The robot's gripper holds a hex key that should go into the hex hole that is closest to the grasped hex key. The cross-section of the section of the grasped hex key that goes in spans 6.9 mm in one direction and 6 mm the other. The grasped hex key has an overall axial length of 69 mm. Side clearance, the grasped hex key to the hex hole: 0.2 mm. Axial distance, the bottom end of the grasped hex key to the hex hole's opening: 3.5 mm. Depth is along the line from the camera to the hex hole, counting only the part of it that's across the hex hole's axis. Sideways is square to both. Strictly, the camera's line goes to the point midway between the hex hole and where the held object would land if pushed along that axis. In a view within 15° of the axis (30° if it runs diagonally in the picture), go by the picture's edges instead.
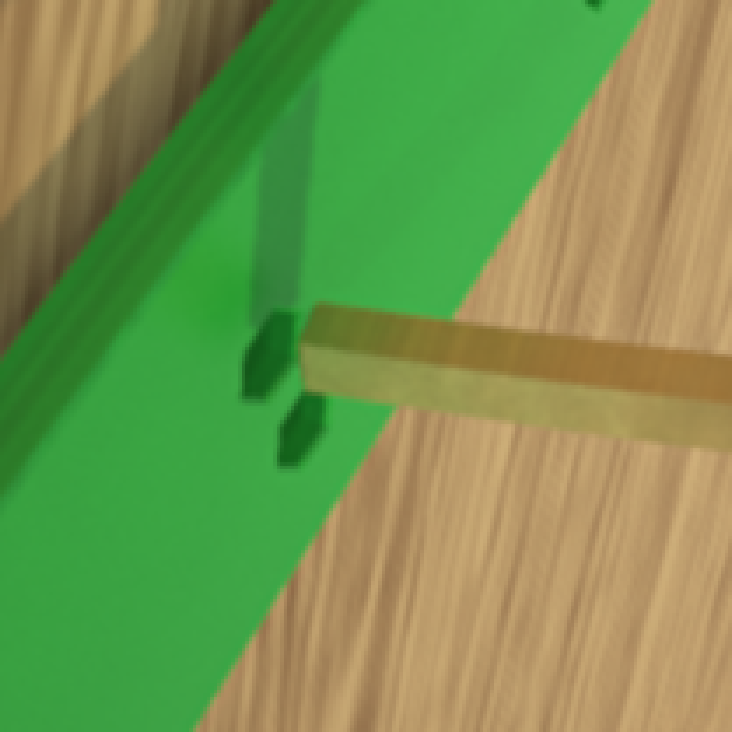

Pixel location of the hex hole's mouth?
(271, 356)
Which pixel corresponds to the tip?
(317, 346)
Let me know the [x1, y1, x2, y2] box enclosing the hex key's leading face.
[297, 307, 336, 384]
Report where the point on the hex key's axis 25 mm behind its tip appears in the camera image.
(674, 396)
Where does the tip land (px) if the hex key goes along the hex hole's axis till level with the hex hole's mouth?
(275, 327)
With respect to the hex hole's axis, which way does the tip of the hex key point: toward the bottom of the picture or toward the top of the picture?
Down
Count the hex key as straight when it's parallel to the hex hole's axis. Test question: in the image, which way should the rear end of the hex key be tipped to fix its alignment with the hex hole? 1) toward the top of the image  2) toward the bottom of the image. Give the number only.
2
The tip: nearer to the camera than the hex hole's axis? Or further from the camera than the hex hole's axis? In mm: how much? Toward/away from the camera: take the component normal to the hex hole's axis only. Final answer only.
Nearer, 1.2 mm
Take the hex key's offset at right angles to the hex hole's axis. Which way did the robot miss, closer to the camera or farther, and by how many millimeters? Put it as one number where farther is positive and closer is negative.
-1.2 mm
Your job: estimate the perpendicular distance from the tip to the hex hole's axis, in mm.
2.3 mm
